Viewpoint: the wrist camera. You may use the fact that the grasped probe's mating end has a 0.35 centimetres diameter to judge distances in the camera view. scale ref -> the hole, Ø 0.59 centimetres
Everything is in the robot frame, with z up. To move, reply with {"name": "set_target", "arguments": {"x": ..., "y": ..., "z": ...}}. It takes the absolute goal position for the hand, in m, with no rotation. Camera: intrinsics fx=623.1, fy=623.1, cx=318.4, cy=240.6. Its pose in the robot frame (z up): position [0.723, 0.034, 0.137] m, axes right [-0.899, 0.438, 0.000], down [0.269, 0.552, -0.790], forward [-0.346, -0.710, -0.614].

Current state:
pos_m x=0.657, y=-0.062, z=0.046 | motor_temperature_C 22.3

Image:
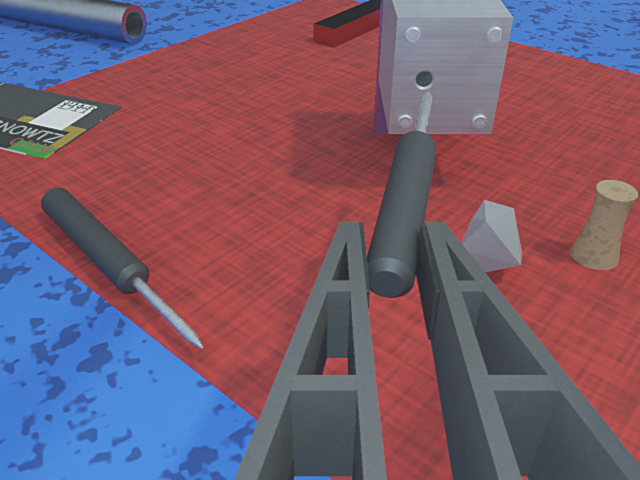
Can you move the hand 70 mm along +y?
{"name": "set_target", "arguments": {"x": 0.657, "y": 0.008, "z": 0.046}}

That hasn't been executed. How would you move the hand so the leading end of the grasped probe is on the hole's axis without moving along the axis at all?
{"name": "set_target", "arguments": {"x": 0.657, "y": -0.062, "z": 0.046}}
